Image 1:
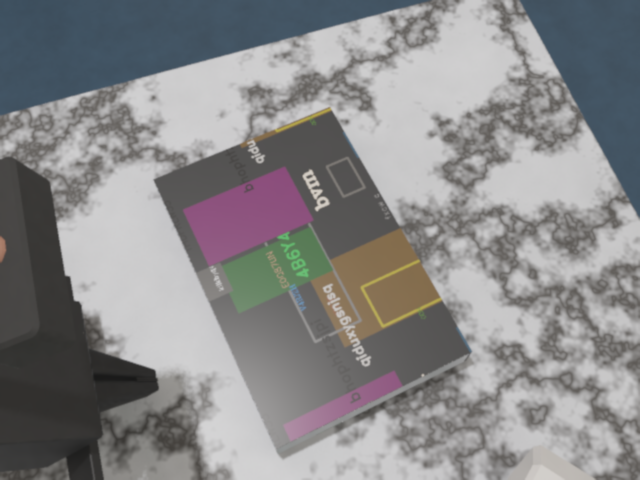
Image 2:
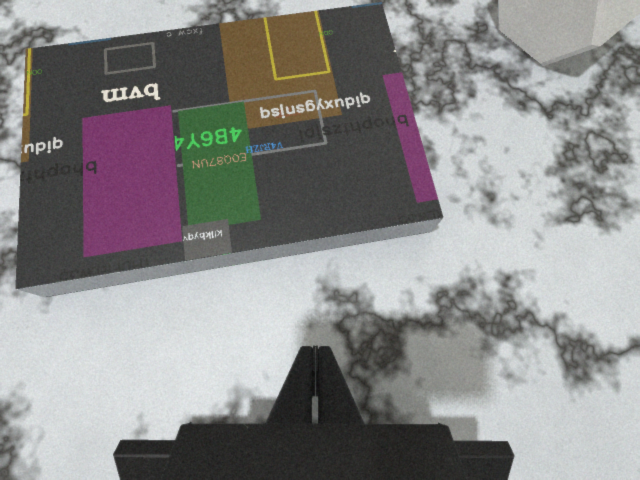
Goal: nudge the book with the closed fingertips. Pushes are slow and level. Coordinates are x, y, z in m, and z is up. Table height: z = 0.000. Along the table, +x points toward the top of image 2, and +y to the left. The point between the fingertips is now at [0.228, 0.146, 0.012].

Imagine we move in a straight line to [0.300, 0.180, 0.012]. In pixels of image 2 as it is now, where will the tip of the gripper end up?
[243, 201]

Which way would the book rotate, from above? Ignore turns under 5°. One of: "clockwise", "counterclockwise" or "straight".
straight

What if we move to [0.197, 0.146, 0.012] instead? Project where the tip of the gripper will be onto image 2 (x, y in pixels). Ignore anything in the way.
[315, 439]
